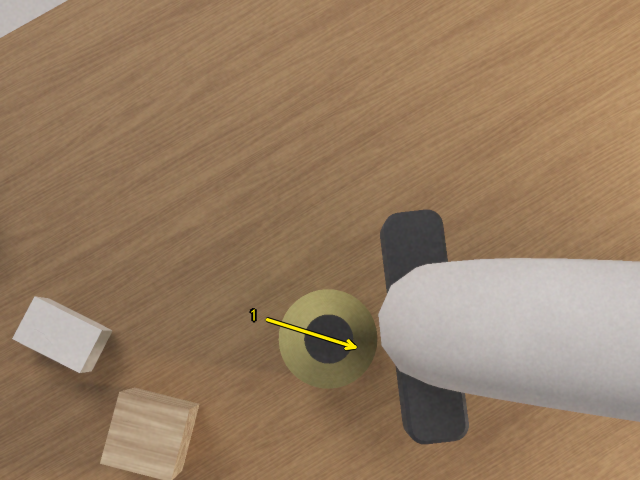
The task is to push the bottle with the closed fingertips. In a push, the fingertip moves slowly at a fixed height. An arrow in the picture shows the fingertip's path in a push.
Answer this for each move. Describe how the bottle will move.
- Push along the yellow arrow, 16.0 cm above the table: It starts to tip over.
